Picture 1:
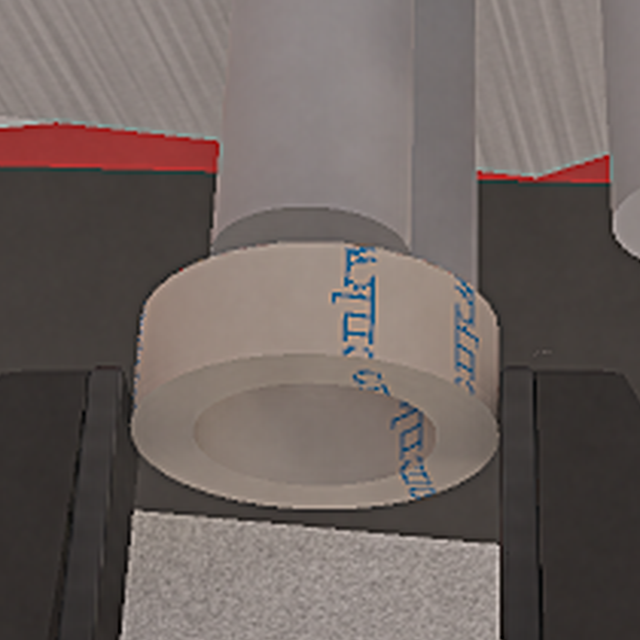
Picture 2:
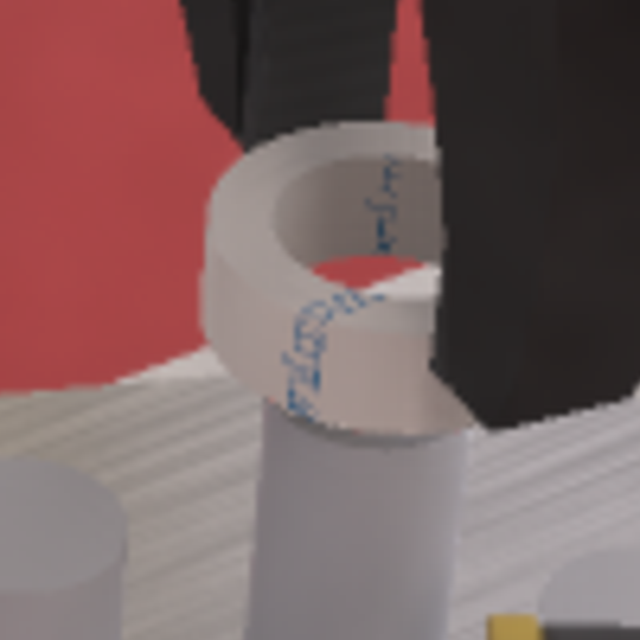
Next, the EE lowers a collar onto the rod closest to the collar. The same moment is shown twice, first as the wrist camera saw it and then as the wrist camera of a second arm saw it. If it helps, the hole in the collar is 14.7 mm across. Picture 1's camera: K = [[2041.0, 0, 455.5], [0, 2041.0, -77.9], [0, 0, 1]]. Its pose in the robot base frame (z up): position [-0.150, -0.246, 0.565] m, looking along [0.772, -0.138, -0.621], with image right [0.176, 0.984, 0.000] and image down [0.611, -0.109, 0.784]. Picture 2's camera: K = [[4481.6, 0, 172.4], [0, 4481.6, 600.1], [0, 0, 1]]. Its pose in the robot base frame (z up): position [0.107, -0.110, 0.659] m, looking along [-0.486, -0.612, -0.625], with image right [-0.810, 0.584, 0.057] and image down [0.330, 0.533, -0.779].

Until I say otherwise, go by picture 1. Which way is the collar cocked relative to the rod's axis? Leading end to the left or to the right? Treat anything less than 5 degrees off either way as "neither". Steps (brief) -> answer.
Leading end at (320, 327)
10 mm back along its center line: (313, 480)
If it were straight, that would be at (313, 480)
The difference has a component of 0.0 px to the right
At about 16.88 px/mm, that's 0.0 / 16.88 = 0.0 mm
Its tail end leans asin(0.0 / 10) = 0° that way
Answer: neither
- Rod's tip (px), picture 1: (310, 257)
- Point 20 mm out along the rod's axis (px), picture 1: (295, 563)
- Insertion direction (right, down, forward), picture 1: [0.00, -0.78, 0.62]
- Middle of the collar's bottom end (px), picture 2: (386, 326)
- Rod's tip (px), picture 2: (371, 386)
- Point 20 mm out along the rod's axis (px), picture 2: (401, 104)
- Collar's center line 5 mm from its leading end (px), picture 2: (393, 256)
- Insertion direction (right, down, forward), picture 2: [-0.06, 0.78, 0.62]
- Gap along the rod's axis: 5.0 mm
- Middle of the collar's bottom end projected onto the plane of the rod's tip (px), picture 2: (379, 393)
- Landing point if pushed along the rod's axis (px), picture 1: (323, 257)
